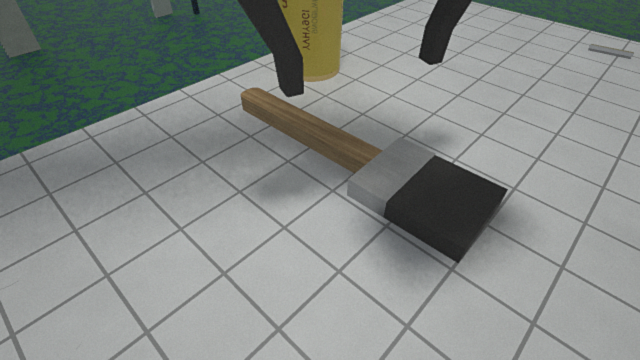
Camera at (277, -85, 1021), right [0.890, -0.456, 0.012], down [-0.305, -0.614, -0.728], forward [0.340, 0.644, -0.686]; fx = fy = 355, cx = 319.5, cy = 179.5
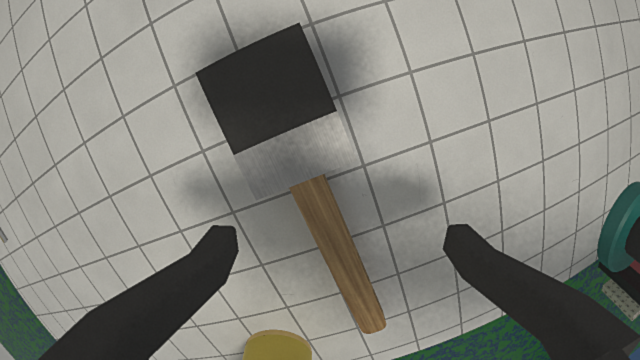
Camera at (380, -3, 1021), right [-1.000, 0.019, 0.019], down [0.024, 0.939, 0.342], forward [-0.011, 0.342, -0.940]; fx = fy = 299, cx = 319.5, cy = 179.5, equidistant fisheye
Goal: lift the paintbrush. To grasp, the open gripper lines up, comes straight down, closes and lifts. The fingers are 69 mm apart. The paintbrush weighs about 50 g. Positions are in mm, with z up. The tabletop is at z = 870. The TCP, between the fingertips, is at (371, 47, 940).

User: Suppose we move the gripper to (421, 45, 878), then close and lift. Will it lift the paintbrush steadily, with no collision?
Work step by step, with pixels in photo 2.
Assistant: Open fingertips: (176, 174) and (302, 174)
Their height above the table: 8 mm
Way in: a finger hits the paintbrush at (303, 167).
Answer: No.

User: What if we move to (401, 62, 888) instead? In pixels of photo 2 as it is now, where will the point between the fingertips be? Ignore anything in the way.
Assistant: (274, 211)

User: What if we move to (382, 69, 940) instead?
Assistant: (312, 294)
